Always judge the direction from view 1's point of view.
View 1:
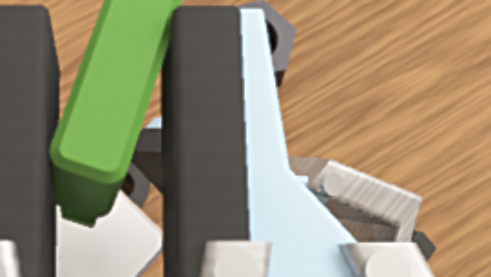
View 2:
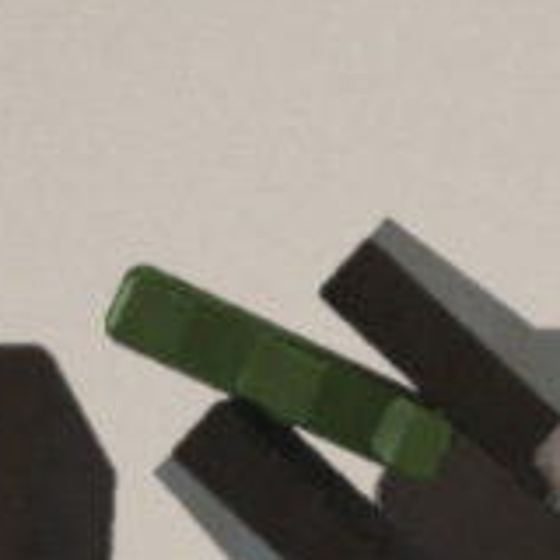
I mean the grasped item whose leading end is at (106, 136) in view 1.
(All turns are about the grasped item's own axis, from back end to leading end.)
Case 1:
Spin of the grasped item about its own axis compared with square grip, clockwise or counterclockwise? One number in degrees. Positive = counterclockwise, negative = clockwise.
-17.5

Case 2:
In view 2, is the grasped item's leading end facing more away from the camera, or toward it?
Toward

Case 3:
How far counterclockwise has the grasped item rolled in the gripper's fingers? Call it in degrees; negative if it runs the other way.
-17.5
